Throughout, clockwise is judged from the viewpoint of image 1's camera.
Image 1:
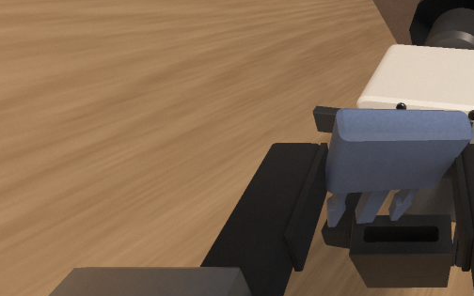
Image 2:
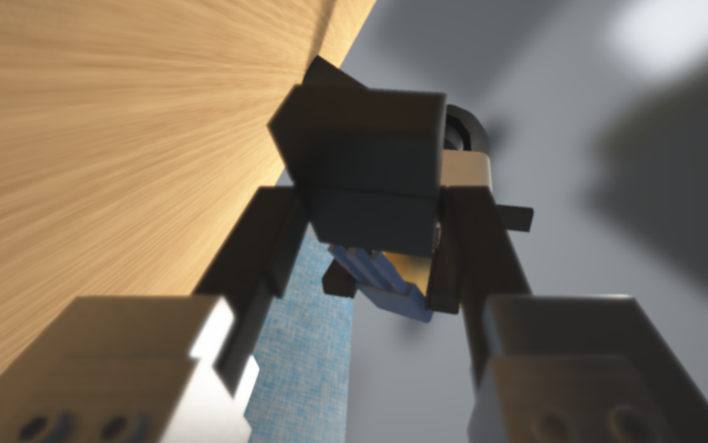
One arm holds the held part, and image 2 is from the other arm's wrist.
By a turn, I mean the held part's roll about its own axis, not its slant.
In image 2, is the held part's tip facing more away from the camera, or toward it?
Toward
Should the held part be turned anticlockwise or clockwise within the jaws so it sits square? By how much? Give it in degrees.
Clockwise, 13°
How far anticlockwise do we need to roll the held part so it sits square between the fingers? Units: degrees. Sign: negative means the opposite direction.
-13
